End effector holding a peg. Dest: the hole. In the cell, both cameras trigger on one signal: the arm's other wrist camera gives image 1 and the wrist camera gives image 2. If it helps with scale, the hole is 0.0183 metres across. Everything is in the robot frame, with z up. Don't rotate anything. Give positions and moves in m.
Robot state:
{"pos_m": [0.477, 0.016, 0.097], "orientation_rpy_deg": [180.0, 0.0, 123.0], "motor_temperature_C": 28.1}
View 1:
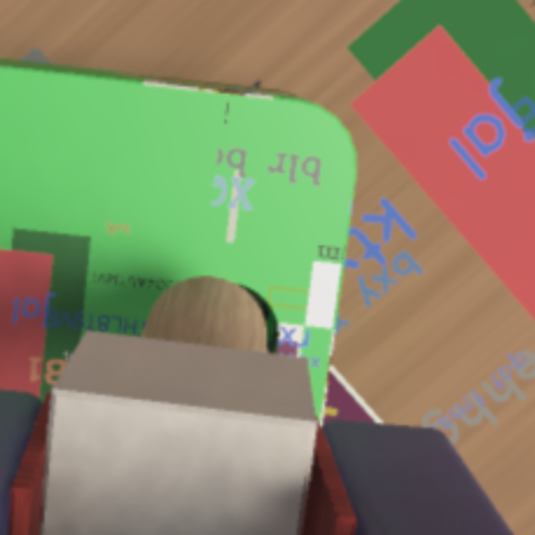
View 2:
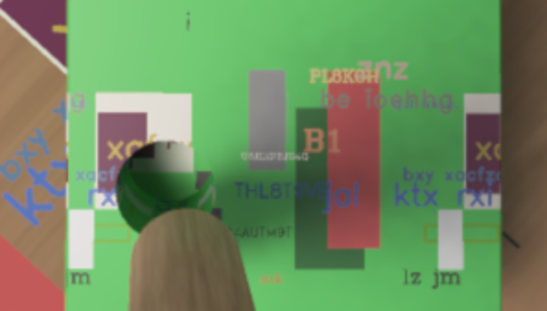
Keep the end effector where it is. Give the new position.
[0.477, 0.016, 0.097]
